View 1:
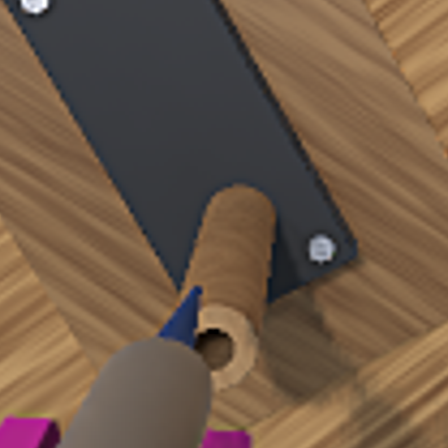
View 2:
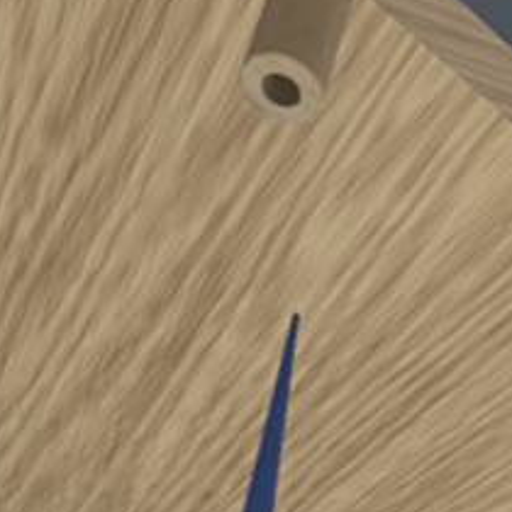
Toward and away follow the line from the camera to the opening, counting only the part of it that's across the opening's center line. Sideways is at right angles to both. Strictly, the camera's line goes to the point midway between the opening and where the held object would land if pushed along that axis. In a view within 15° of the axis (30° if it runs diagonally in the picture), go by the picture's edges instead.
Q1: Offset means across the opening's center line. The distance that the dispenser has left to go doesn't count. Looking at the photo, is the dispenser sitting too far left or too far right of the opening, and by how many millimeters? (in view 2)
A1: Too far right, 12 mm
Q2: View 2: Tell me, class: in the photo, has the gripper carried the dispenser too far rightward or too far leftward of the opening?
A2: It has carried it too far rightward.
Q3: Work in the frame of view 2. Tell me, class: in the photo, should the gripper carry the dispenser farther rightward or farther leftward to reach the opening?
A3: It should carry it farther leftward.
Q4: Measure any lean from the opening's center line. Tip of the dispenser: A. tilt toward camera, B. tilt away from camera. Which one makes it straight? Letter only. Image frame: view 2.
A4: B
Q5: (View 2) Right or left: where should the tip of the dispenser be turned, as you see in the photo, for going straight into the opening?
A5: right
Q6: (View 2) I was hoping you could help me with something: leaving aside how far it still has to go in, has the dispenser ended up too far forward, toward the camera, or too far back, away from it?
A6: back
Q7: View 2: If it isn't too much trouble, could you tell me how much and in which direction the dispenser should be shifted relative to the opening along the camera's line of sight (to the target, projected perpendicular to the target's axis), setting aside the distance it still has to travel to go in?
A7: 14 mm toward the camera
